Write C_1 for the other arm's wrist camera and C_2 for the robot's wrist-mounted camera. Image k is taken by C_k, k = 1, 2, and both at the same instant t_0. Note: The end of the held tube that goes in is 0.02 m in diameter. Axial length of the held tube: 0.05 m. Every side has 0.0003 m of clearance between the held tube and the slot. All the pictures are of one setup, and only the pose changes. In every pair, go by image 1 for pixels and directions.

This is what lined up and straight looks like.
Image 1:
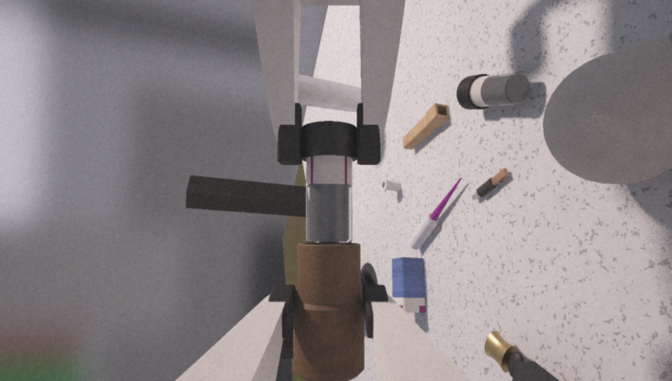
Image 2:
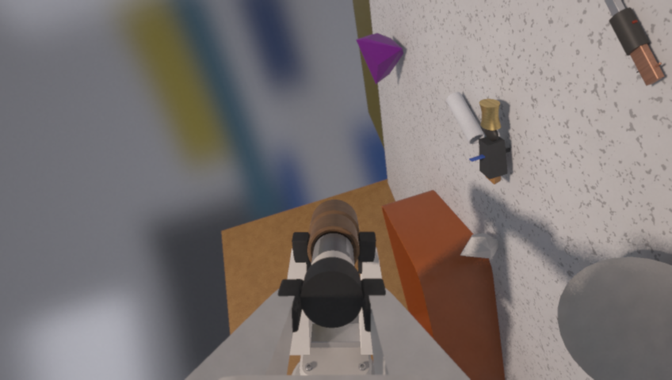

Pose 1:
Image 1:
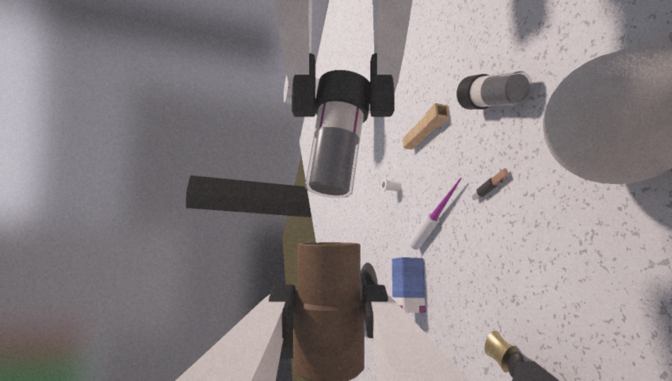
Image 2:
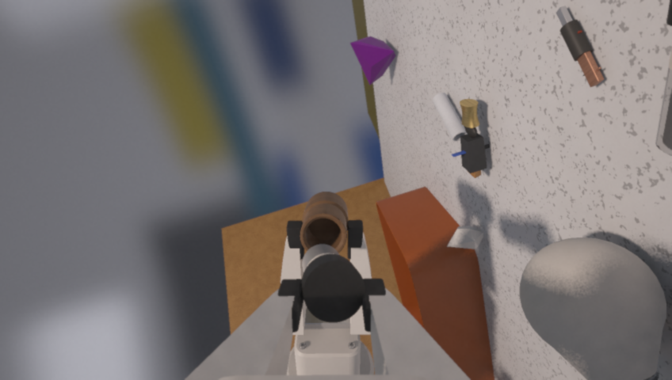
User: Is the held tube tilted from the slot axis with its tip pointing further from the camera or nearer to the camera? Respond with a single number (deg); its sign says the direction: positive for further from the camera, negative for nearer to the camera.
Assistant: -10.5

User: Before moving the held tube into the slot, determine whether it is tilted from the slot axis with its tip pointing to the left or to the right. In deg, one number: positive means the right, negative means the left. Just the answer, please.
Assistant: -8.7

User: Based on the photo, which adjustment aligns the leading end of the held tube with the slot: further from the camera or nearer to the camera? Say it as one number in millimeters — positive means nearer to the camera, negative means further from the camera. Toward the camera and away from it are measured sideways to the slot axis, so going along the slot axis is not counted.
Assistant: -7
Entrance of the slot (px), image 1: x=329, y=243
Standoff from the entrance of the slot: 21 mm

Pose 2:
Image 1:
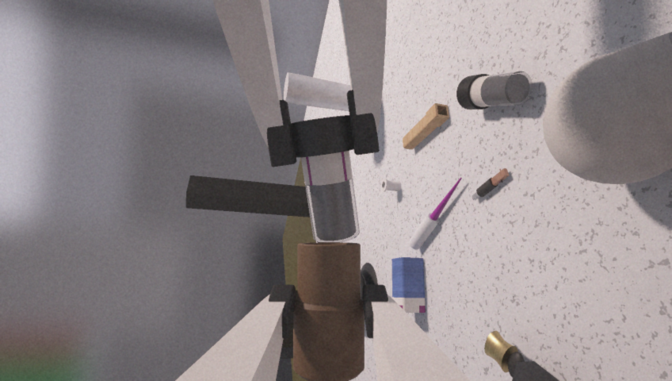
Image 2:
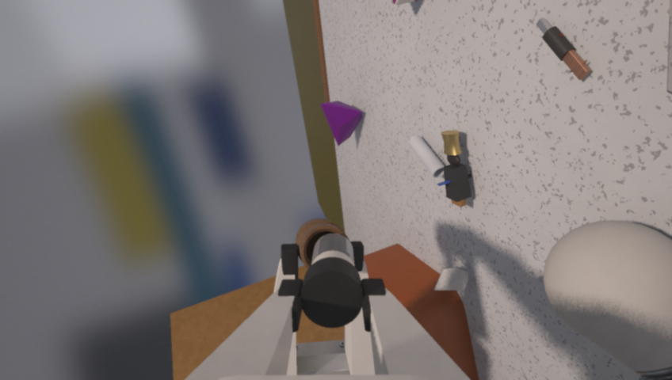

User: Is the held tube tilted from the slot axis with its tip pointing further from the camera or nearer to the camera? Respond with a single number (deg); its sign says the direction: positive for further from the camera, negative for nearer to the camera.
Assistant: 14.1

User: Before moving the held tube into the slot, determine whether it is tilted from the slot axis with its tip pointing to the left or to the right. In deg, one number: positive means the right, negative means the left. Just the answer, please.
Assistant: 8.1

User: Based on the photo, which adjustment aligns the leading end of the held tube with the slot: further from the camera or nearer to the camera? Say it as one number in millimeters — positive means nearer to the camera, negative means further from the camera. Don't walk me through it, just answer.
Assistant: 0
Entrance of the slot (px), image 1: x=329, y=243
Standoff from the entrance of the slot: 3 mm

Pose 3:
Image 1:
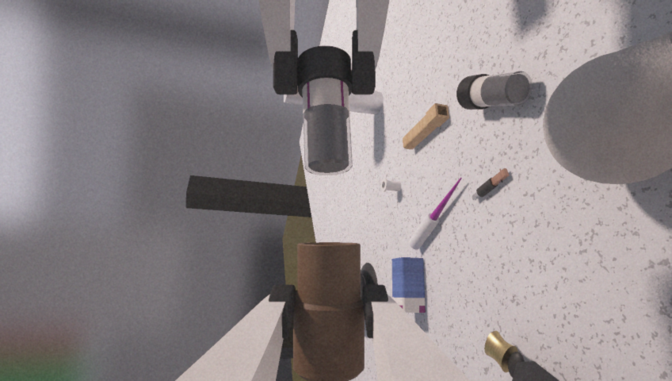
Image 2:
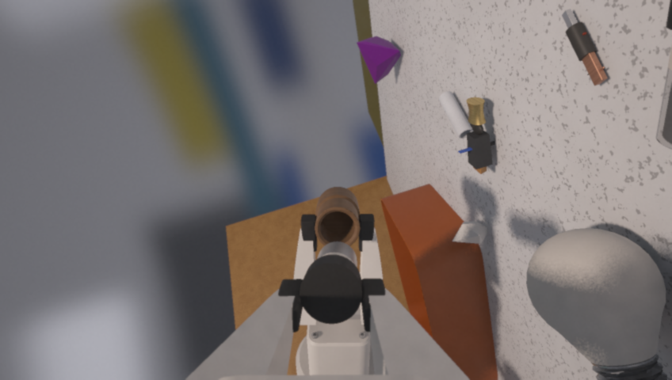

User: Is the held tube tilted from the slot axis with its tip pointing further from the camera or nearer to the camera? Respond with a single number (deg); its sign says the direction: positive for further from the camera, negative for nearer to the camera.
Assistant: -8.6

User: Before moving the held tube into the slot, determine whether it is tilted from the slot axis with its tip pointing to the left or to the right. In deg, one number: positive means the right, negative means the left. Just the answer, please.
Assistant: 2.5

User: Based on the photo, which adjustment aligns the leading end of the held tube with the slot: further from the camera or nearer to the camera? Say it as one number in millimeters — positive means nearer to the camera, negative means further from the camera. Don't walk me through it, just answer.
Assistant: -7
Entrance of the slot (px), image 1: x=329, y=243
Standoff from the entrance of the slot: 31 mm

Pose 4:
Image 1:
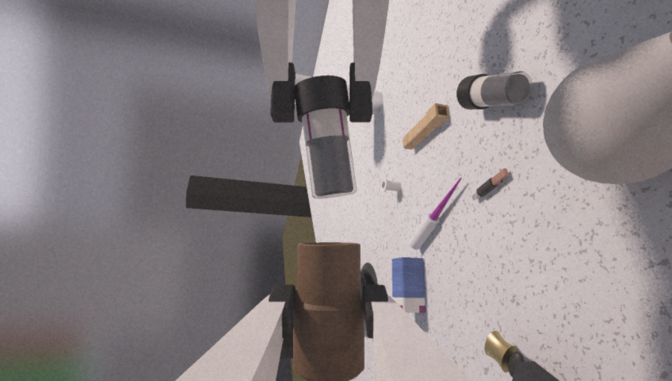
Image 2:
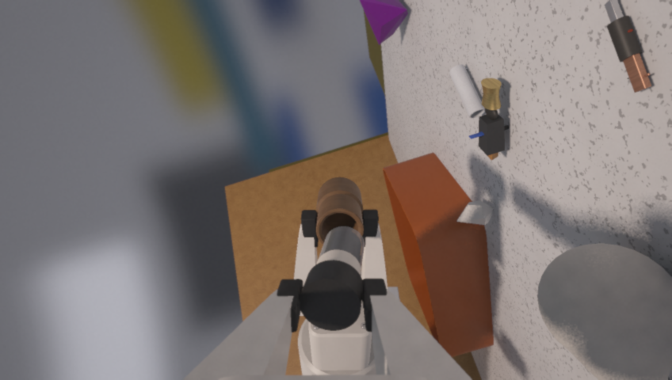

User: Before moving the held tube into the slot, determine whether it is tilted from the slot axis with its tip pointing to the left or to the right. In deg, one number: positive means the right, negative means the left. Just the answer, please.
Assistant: 7.7

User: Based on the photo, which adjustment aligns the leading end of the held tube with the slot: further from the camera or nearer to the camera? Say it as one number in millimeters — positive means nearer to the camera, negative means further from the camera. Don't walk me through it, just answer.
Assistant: 3
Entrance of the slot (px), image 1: x=329, y=243
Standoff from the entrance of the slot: 21 mm
